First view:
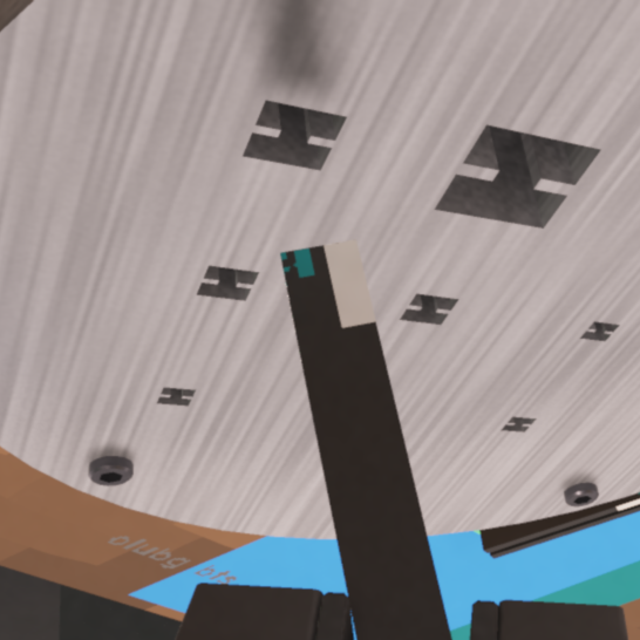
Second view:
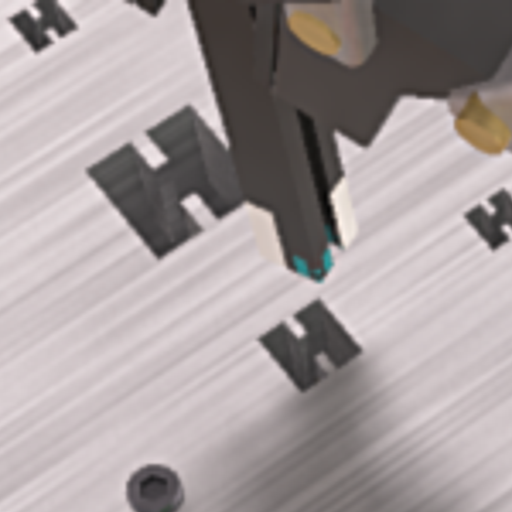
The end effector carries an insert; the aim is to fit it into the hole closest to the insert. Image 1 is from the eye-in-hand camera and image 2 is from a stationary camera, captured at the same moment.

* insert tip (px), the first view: (321, 266)
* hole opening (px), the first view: (294, 136)
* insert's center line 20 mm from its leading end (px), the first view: (361, 449)
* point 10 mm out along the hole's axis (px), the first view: (302, 214)
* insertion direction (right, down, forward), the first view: [-0.19, -0.83, 0.53]
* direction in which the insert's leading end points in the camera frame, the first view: [-0.27, -0.83, 0.48]
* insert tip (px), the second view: (309, 245)
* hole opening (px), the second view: (310, 345)
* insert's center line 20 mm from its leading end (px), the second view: (277, 121)
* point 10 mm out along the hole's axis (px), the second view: (300, 297)
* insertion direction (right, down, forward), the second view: [-0.03, 0.31, 0.95]
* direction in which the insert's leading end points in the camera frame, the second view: [0.03, 0.38, 0.93]
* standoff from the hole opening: 13.2 mm
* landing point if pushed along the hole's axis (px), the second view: (321, 309)
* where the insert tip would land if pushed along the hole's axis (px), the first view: (309, 163)
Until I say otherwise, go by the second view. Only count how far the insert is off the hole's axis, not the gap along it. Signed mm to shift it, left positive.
1.9 mm
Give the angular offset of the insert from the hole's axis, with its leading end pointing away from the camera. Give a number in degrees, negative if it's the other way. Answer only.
-5
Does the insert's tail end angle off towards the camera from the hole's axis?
no
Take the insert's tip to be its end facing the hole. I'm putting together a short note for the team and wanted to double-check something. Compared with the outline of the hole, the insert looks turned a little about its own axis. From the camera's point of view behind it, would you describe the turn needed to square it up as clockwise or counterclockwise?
Clockwise
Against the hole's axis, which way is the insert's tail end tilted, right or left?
left
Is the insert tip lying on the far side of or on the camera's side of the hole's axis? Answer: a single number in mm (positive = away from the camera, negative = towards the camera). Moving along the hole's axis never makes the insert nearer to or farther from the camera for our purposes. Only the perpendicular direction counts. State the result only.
3.9
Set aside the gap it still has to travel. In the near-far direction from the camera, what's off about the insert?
It's too far from the camera.
